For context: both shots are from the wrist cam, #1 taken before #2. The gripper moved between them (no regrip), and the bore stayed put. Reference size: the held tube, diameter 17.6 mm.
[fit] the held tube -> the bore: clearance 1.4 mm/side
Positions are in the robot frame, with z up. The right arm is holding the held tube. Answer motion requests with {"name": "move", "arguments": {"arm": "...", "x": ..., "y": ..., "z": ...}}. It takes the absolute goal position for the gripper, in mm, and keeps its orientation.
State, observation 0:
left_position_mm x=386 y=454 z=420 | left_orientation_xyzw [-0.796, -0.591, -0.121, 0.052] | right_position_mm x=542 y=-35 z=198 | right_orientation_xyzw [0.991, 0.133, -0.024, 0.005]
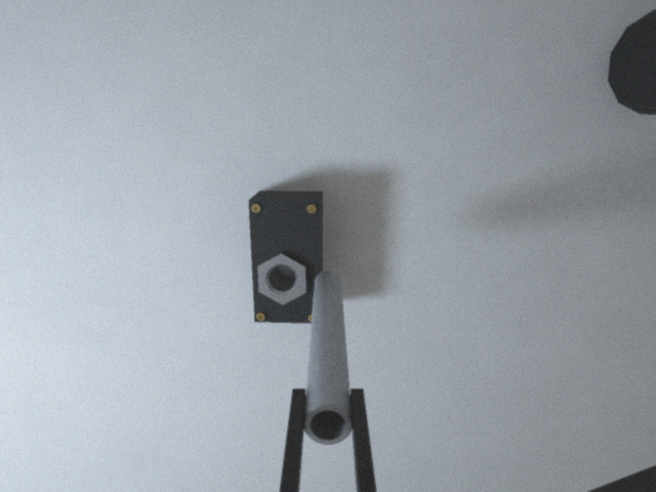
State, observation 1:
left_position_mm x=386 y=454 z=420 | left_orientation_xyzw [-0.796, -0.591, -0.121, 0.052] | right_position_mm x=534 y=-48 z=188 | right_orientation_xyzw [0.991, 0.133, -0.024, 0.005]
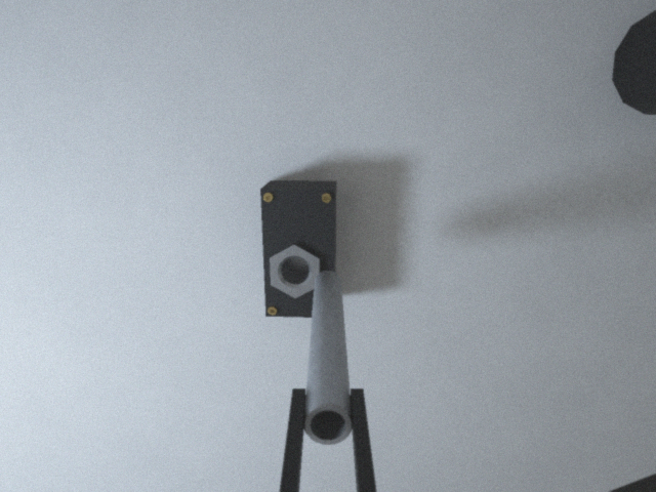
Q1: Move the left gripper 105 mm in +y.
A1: {"name": "move", "arguments": {"arm": "left", "x": 386, "y": 559, "z": 420}}
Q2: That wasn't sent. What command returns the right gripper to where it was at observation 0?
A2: {"name": "move", "arguments": {"arm": "right", "x": 542, "y": -35, "z": 198}}
